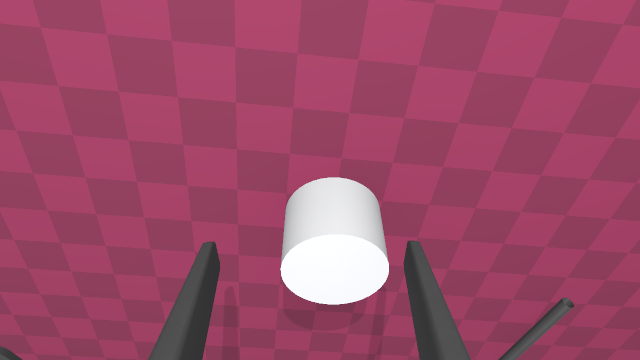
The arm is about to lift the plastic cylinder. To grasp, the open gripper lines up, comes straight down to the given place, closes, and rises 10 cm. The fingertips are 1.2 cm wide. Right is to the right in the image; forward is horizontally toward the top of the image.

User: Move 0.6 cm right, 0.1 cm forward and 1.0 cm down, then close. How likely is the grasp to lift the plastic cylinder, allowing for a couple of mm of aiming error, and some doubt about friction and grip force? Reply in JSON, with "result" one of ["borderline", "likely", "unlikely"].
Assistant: {"result": "likely"}
